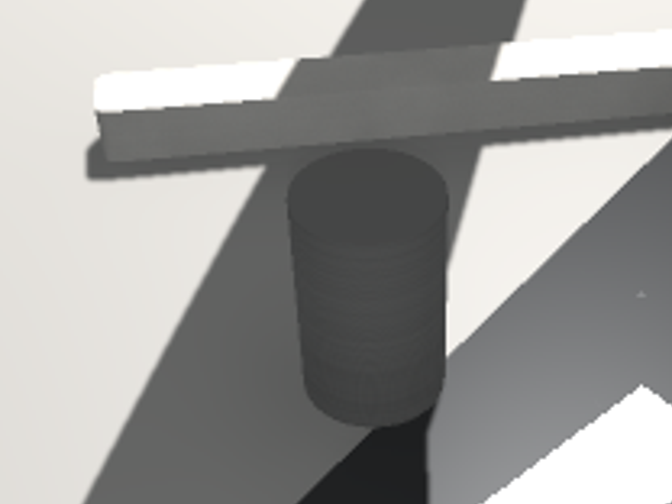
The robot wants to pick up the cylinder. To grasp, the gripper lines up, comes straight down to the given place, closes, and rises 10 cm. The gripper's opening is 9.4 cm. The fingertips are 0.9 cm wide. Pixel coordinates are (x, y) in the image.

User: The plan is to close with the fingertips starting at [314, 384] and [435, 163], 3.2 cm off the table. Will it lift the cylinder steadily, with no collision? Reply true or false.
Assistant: true
